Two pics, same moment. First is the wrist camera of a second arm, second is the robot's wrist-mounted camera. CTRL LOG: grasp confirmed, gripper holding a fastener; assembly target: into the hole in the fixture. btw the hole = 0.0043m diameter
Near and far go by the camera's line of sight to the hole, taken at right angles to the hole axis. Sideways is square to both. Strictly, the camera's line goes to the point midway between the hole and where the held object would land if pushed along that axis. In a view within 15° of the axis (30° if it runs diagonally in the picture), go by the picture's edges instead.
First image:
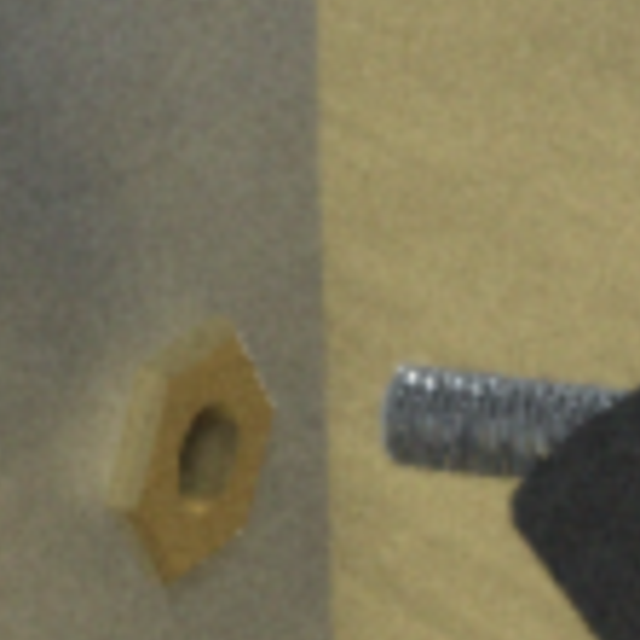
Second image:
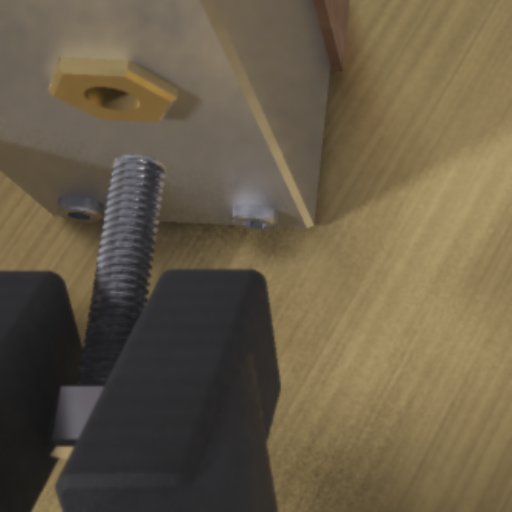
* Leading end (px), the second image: (139, 166)
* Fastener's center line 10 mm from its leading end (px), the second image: (121, 287)
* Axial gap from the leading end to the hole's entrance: 6.4 mm
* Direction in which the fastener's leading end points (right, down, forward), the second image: [-0.01, -0.91, 0.41]
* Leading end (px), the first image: (402, 414)
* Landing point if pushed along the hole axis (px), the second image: (152, 91)
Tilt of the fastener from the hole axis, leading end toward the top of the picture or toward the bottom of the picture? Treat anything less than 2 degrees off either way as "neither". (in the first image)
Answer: Down
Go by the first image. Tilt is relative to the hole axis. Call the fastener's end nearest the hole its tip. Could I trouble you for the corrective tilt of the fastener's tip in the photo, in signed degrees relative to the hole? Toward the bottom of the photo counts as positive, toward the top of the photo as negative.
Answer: -7°
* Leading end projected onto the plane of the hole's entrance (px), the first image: (259, 378)
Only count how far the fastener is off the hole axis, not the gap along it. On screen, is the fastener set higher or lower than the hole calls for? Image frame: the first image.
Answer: higher
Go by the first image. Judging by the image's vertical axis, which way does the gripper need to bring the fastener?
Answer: Down
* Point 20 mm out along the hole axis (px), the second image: (68, 342)
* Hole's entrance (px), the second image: (112, 99)
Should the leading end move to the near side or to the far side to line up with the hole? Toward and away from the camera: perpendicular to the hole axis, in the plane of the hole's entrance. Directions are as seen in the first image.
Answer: Near side
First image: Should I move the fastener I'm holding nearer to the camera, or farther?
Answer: I should move it nearer.
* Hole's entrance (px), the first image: (208, 456)
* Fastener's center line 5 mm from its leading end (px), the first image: (521, 428)
